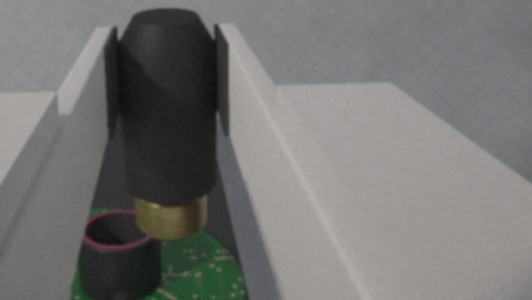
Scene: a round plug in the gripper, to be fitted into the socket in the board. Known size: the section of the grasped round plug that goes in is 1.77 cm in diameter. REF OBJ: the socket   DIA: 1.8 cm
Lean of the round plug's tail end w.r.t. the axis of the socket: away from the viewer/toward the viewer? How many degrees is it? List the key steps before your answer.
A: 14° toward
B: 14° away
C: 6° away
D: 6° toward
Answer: If it were straight, the round plug would be seen about 61° from end-on
It's seen about 55° from end-on
Its tail end leans 61 - 55 = 6° toward the viewer, so its tip points away from the viewer
Answer: D

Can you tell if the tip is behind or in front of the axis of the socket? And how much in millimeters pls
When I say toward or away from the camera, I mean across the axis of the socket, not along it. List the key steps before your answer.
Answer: Tip at (171, 226), socket at (118, 228)
Gap along the axis ≈ 4.3 mm
Pushed straight in, it lands at (171, 242)
Its miss has a component of 17.0 px toward the viewer
Scale that way ≈ 1.96 px/mm
Offset = 17.0 / 1.96 = 8.7 mm
Answer: 8.7 mm in front
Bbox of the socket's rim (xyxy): [84, 212, 152, 246]
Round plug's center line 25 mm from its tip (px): (168, 137)
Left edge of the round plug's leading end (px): (147, 228)
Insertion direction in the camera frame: [0.02, 0.98, 0.21]
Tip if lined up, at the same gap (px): (117, 213)
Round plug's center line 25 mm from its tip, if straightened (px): (169, 133)
